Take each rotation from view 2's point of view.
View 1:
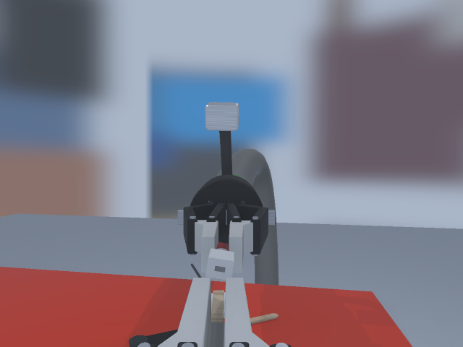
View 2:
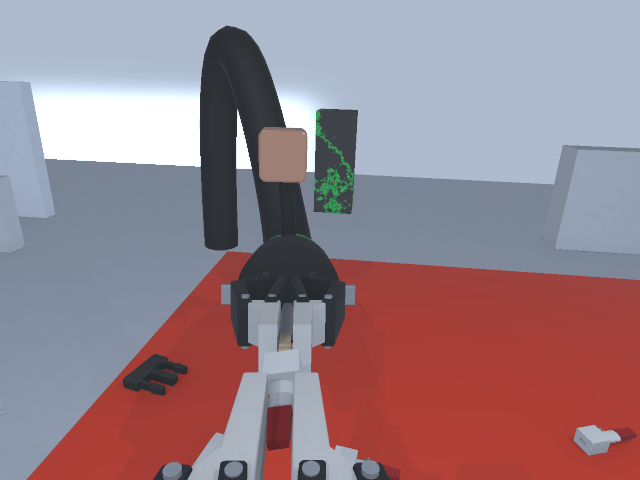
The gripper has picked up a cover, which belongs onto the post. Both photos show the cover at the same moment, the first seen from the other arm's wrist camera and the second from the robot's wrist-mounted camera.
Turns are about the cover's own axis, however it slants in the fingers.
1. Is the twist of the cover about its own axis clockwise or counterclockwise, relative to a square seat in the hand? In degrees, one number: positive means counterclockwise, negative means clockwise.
9

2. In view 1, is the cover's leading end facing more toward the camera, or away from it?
Toward
